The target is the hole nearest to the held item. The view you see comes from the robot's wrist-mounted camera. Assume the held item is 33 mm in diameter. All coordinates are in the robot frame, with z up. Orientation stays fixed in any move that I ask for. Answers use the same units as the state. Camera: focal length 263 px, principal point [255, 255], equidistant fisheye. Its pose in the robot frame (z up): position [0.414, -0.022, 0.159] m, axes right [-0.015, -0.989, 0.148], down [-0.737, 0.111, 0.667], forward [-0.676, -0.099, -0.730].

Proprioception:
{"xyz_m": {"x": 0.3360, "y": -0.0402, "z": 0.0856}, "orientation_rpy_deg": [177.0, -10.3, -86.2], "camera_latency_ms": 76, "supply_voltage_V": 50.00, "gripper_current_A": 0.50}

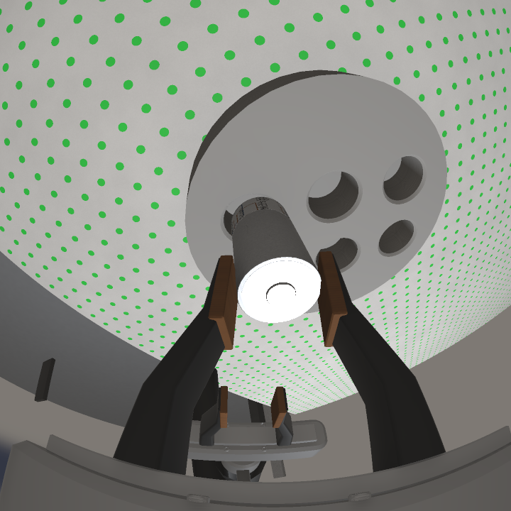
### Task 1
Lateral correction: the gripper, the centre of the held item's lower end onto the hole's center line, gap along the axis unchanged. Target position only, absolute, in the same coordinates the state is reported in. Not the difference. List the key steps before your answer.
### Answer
Now at {"x": 0.3360, "y": -0.0402, "z": 0.0856}
Move by {"x": -0.0019, "y": 0.0037, "z": 0.0000}
x: 0.3360 - 0.0019 = 0.3341
y: -0.0402 + 0.0037 = -0.0365
z: 0.0856 + 0.0000 = 0.0856
=> {"x": 0.3341, "y": -0.0365, "z": 0.0856}

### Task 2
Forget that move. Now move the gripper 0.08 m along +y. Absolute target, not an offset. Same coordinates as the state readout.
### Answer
{"x": 0.3360, "y": 0.0398, "z": 0.0856}
